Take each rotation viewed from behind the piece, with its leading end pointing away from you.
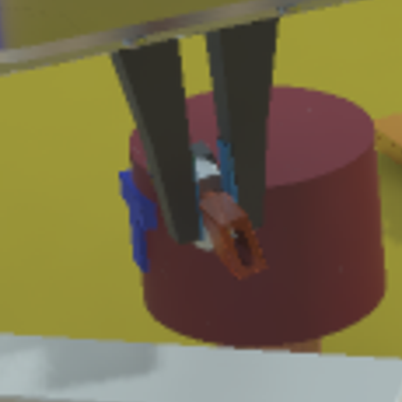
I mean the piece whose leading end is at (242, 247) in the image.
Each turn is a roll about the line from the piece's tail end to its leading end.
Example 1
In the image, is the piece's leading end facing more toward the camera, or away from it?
Toward

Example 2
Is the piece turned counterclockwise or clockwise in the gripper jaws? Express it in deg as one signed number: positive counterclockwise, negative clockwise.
-12
